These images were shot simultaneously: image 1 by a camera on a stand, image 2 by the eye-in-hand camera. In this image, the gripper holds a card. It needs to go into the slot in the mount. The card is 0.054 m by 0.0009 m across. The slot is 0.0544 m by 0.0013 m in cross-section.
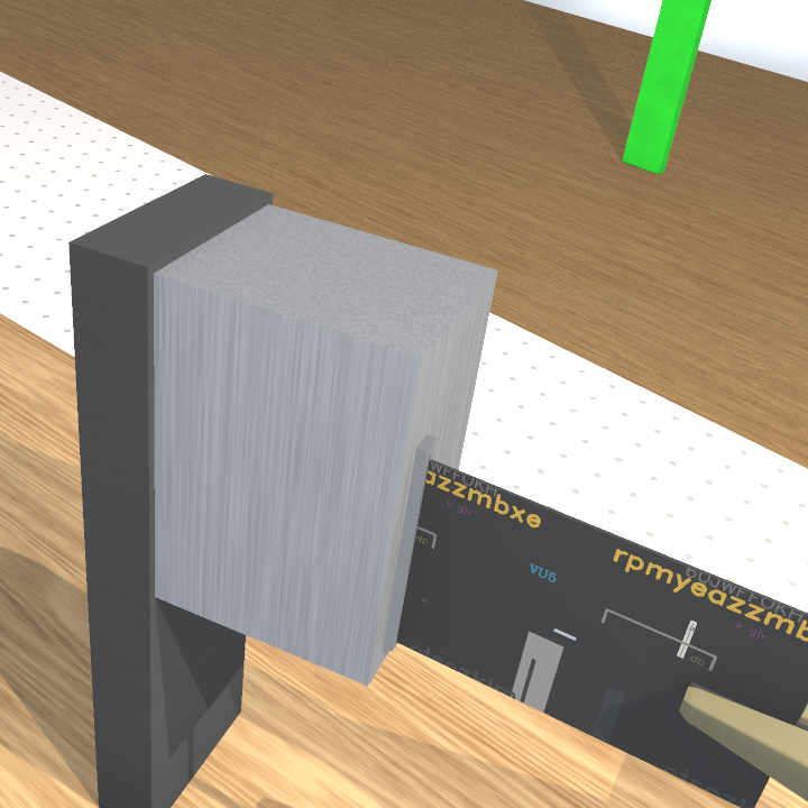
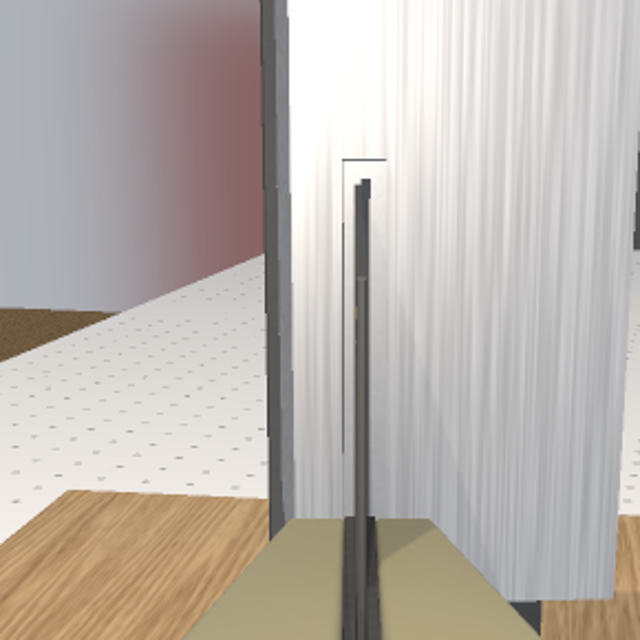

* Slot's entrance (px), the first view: (413, 551)
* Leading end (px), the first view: (412, 556)
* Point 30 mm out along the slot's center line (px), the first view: (539, 598)
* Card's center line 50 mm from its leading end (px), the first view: (623, 650)
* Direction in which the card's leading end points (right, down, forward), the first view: [-0.88, -0.35, 0.32]
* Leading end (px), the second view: (357, 379)
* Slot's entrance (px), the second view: (365, 374)
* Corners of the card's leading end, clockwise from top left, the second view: (354, 194), (361, 194), (360, 550), (354, 550)
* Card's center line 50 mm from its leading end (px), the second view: (359, 477)
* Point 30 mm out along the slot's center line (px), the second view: (386, 425)
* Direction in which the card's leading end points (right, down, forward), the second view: [0.00, -0.30, 0.95]
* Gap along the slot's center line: 0.3 mm
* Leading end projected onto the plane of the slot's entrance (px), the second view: (357, 378)
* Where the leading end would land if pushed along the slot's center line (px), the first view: (411, 555)

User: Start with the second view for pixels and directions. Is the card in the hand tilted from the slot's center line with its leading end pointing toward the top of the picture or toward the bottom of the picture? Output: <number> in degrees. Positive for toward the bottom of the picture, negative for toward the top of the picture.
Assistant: 0

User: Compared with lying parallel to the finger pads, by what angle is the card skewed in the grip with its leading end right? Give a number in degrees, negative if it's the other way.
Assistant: 0
